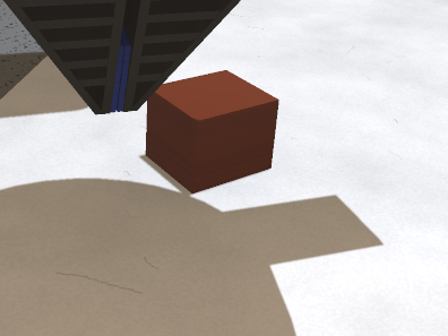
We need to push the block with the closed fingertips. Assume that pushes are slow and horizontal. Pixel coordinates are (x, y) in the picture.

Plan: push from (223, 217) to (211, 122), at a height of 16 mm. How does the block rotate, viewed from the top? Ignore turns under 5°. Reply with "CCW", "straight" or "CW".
CW
